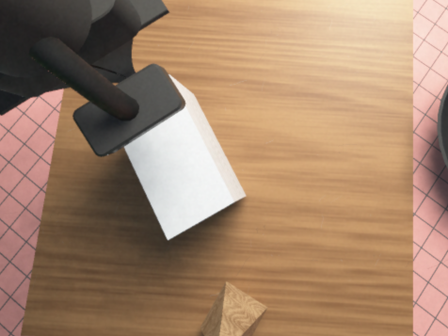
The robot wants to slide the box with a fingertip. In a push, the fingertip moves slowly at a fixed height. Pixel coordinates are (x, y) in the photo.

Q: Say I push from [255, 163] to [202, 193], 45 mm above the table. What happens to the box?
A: It slides, and turns clockwise by about 35° (seen from above).
